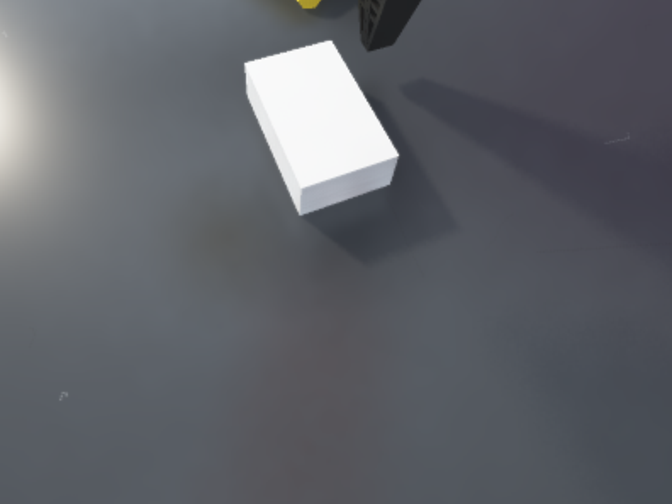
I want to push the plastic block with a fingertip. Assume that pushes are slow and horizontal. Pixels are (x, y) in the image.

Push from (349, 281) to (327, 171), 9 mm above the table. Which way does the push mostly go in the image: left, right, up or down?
up

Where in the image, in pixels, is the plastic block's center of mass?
(316, 122)

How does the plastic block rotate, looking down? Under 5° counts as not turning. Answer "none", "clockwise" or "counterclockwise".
none
